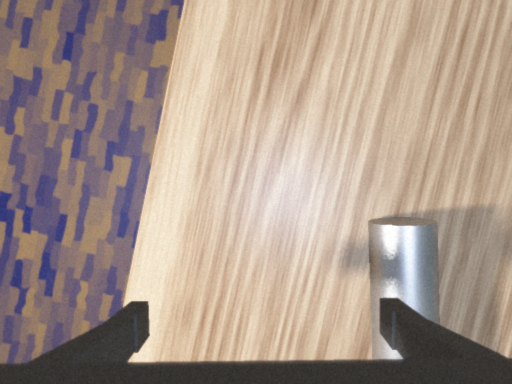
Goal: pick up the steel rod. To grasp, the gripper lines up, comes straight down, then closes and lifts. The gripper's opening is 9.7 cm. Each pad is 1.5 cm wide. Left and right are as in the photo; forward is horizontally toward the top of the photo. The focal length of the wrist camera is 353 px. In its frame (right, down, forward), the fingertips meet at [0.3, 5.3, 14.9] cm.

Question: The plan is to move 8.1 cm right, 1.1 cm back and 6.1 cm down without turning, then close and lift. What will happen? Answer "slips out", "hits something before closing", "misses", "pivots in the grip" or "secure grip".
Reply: secure grip

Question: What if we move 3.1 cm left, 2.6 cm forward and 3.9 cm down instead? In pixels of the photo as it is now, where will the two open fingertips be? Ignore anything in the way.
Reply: [113, 239] and [295, 236]
